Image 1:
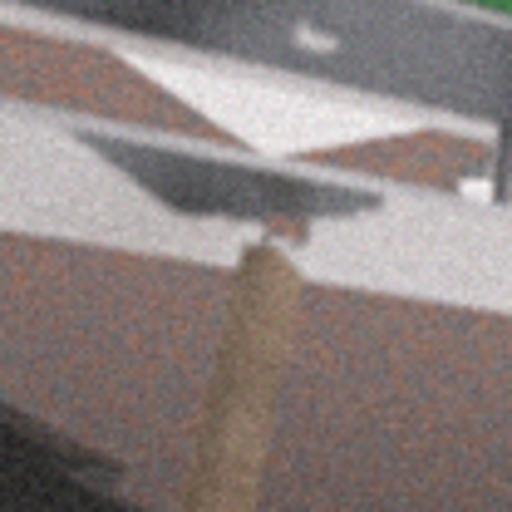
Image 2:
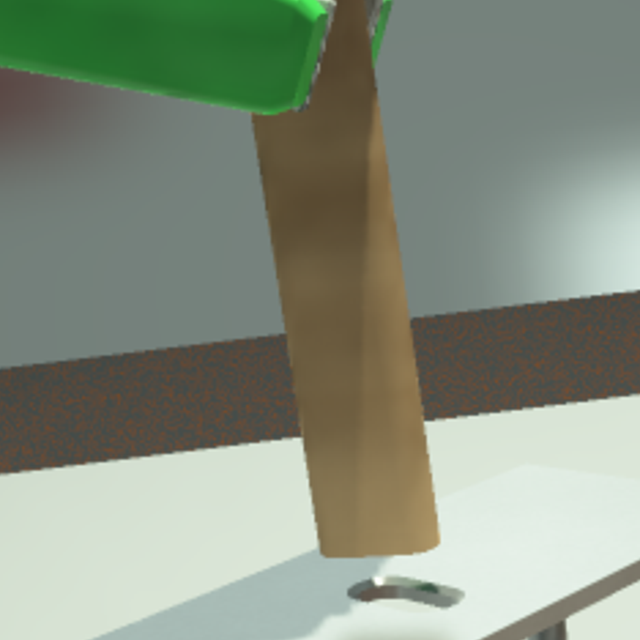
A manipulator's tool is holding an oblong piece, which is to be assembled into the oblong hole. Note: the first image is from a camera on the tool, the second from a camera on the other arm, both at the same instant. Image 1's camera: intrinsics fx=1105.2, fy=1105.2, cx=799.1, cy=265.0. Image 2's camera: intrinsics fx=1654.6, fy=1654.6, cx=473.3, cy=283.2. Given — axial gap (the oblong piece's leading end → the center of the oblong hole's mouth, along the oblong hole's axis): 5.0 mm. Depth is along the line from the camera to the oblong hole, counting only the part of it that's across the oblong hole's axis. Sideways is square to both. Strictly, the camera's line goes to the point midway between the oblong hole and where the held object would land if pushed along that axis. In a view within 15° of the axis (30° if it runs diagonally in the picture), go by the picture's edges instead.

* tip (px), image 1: (273, 261)
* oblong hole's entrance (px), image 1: (284, 235)
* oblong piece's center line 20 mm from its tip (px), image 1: (243, 395)
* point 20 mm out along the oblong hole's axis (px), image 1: (263, 365)
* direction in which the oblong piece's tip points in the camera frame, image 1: [0.01, -0.91, 0.41]
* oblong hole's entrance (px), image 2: (405, 593)
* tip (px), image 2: (380, 546)
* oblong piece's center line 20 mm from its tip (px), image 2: (351, 351)
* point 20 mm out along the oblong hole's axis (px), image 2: (380, 397)
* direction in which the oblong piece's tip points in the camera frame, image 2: [0.13, 0.97, 0.20]
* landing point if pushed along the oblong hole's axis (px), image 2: (386, 594)
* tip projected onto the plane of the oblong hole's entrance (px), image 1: (278, 229)
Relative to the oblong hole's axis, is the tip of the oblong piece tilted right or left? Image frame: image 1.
right
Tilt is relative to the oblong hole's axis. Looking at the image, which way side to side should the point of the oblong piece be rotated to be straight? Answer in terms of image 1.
Left
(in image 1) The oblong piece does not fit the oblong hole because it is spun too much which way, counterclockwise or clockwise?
counterclockwise
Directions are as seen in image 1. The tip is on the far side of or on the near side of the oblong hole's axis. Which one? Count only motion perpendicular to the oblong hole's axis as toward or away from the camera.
near side
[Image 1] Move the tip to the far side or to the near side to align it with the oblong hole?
far side
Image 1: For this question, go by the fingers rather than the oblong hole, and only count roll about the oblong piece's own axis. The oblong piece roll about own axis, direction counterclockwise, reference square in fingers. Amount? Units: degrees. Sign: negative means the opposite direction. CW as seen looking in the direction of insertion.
0
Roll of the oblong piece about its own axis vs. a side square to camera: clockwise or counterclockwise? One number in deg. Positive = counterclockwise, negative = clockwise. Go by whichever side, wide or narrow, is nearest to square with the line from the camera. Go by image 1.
28
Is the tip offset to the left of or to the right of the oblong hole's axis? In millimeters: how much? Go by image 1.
left, 0.9 mm
